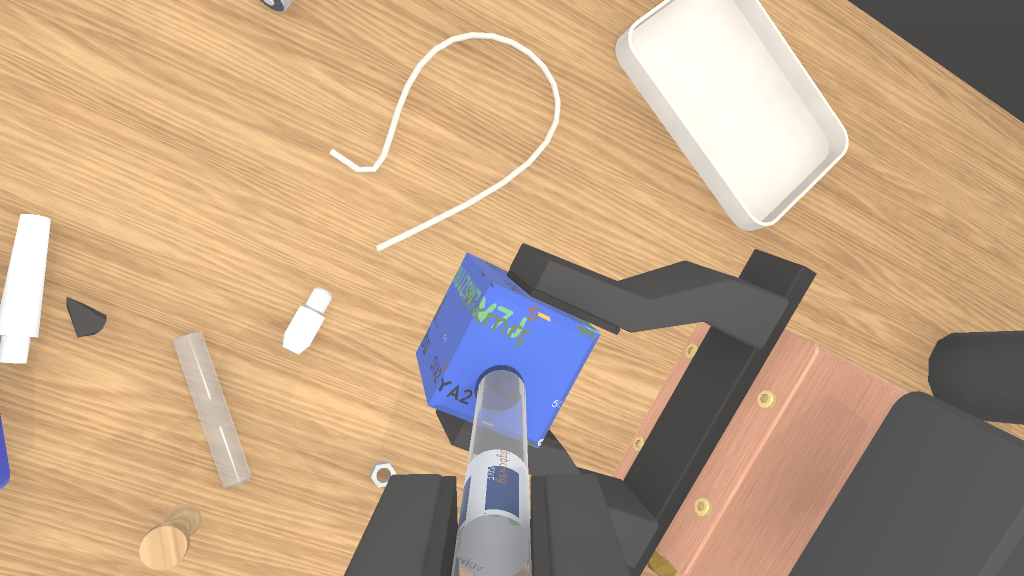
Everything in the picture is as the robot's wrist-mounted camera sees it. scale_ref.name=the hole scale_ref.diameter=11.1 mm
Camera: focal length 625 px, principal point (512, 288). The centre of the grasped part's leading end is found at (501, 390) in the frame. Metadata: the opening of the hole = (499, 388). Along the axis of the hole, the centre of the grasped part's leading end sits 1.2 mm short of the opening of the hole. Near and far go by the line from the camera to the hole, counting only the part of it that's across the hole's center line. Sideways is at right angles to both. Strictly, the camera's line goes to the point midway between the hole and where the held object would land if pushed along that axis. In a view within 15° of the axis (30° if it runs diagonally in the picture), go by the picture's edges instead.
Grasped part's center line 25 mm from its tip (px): (498, 448)
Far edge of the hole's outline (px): (510, 408)
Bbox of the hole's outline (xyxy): [474, 364, 524, 411]
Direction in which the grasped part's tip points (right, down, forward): [0.01, -0.26, 0.97]
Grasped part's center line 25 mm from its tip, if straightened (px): (531, 446)
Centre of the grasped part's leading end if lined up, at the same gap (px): (500, 390)
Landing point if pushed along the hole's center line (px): (500, 388)

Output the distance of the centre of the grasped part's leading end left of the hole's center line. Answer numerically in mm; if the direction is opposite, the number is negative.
-0.2

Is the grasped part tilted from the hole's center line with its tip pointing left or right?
Right
